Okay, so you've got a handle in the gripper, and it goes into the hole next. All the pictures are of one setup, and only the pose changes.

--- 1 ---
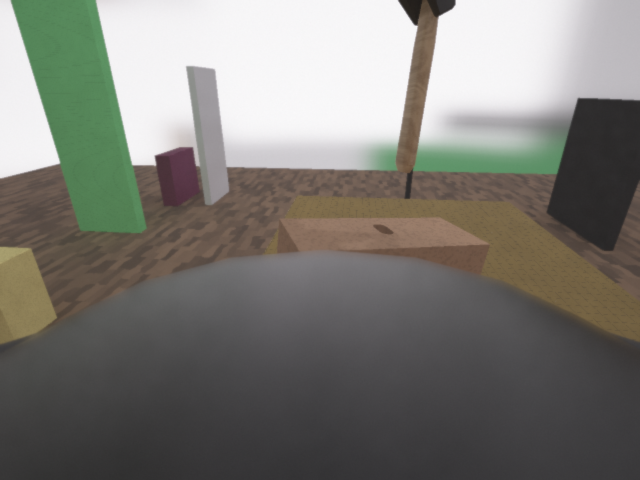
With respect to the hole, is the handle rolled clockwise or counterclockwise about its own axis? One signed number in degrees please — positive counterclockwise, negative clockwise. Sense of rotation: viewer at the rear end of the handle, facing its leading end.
-6

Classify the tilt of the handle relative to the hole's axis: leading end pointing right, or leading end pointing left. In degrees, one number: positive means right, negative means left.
2

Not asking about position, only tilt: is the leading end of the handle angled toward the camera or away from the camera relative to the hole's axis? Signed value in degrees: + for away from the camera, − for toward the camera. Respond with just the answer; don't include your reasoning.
-5

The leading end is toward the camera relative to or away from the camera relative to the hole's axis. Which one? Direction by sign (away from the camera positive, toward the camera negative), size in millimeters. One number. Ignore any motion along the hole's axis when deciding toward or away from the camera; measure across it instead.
2.9
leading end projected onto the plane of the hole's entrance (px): (392,229)

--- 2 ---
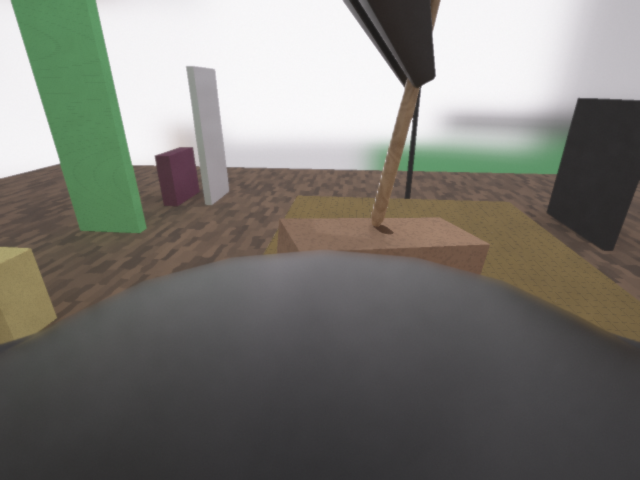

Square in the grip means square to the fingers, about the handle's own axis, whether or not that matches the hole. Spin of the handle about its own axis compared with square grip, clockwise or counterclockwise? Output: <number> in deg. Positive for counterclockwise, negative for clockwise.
-11

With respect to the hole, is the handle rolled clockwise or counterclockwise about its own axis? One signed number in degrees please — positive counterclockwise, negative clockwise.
-29

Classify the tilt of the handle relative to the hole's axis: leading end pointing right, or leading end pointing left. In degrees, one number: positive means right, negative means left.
-4

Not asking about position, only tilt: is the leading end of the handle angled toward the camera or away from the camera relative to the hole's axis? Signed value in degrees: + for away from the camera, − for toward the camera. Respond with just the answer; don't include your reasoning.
8

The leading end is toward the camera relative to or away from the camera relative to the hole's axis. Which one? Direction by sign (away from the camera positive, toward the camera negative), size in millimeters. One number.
1.6
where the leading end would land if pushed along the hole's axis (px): (375,226)
